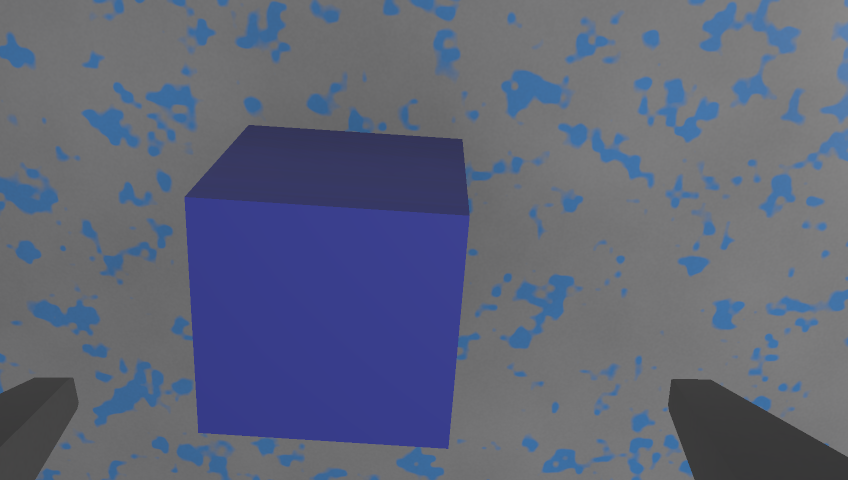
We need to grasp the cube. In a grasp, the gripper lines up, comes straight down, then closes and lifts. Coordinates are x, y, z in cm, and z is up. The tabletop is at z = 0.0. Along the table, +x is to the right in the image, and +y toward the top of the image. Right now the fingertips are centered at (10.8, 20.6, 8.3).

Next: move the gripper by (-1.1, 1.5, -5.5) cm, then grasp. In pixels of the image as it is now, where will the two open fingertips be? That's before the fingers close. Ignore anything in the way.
(127, 171) and (547, 170)

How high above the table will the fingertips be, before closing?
2.8 cm

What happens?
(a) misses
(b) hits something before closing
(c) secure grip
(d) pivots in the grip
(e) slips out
c

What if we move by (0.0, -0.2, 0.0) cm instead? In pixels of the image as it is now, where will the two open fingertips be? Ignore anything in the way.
(78, 400) and (668, 402)
